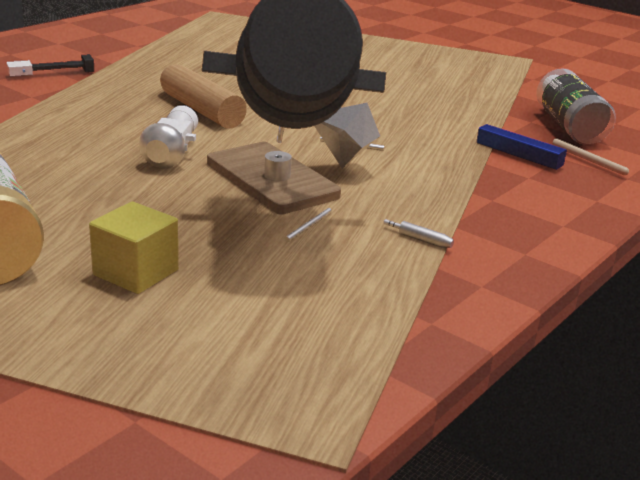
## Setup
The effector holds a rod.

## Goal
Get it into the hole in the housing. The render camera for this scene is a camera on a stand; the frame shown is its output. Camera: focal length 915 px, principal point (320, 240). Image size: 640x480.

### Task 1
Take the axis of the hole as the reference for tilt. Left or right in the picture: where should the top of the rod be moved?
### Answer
Left

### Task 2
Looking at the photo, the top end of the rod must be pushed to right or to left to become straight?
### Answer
left

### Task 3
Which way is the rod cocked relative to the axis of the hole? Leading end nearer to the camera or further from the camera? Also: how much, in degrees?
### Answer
Unclear from this view: somewhere between 5° nearer and 34° further. A closer look or another angle would help.

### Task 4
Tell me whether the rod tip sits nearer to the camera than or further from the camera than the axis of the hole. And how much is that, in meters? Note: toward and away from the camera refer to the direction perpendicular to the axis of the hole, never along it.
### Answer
0.0026 m further
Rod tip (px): (278, 141)
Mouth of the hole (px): (278, 156)
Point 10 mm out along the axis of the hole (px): (278, 143)
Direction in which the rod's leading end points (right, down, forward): [-0.21, 0.85, 0.49]

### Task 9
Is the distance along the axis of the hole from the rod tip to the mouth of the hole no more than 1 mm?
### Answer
No
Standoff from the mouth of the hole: 0.0104 m
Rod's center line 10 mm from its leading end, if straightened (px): (279, 128)
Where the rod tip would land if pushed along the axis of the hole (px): (278, 154)
